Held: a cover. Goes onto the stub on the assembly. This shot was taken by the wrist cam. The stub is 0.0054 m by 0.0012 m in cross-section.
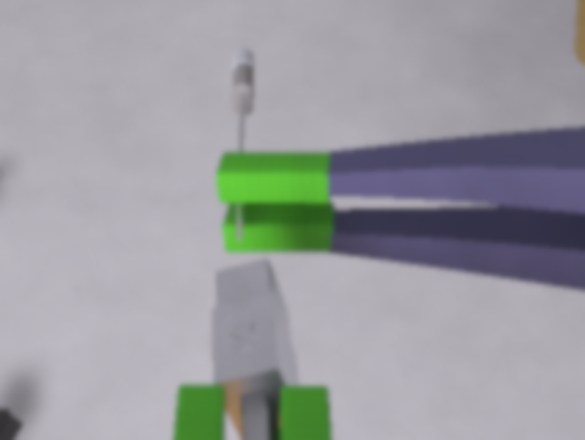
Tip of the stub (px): [239, 231]
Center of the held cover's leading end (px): [252, 292]
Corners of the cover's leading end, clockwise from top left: [214, 270], [268, 256], [289, 312], [238, 325]
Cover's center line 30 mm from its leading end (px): [259, 409]
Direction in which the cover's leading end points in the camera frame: [-0.07, -0.70, 0.71]
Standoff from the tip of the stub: 24.2 mm
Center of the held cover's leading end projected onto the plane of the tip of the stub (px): [252, 220]
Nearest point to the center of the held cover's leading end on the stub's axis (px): [237, 303]

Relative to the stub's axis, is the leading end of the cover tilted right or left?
Left

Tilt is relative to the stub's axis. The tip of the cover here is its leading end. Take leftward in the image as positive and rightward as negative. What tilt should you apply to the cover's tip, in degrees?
-2°

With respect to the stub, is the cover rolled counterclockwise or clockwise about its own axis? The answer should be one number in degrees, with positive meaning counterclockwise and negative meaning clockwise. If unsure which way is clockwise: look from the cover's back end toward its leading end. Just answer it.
+17

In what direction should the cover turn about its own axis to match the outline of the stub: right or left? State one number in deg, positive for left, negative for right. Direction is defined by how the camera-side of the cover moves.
-17

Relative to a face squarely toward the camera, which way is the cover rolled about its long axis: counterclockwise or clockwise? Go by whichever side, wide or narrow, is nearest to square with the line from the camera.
Counterclockwise

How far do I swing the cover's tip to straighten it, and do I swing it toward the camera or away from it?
2°, away from the camera

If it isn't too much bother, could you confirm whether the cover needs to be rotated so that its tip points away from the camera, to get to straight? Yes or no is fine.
Yes

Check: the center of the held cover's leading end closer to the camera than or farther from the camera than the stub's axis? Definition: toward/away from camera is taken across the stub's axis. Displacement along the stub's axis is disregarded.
Closer

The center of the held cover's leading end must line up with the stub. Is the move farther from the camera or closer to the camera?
Farther
